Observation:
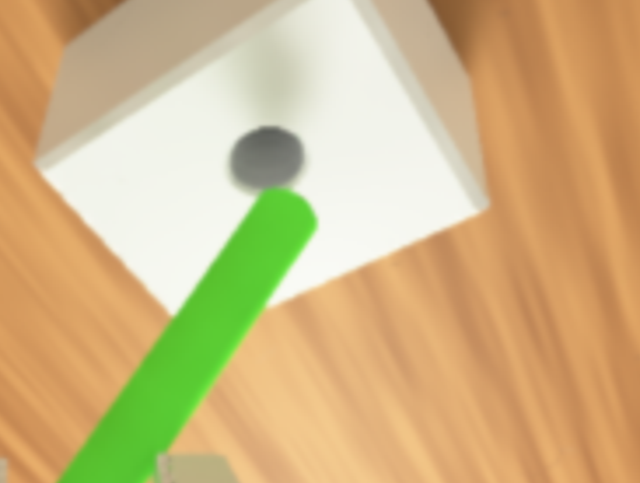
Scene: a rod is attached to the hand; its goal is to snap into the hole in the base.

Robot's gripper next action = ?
Tilt the rod's rear end 28° right and 12° to the near side, pivoting on its tip. Shift the rod 3 mm left and 2 mm to the near side. Then guide it straight in.
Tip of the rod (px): [290, 208]
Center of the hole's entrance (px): [266, 162]
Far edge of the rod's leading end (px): [292, 227]
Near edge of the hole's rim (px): [267, 129]
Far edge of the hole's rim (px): [265, 193]
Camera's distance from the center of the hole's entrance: 13.3 cm
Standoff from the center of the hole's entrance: 7 mm
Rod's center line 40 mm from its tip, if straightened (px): [284, 463]
